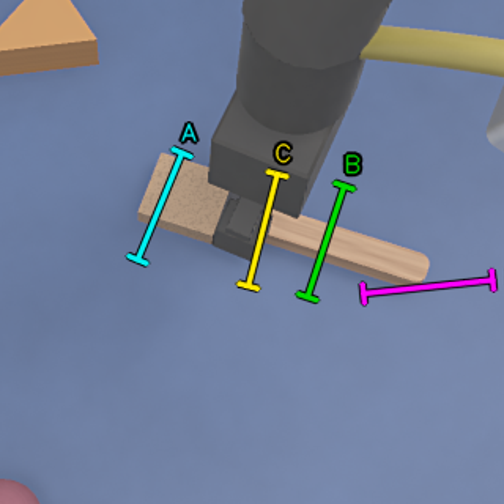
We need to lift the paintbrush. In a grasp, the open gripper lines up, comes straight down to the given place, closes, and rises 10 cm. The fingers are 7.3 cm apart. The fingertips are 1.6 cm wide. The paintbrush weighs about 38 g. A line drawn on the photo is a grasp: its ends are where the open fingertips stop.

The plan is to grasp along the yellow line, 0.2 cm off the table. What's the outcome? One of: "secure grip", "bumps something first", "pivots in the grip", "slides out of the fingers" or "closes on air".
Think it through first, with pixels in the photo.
Open fingertips: (248, 286) and (277, 174)
Way in: clear.
The fingers overlap it by 1.1 cm from their tips.
Width at the pads: 4.0 cm
Once gripped, the pads press on it head-on.
Weight: about 38 g
Center of mass: (262, 222), 0.1 cm horizontally from the middle of where it's gripped
The pads can hold that.
Answer: secure grip
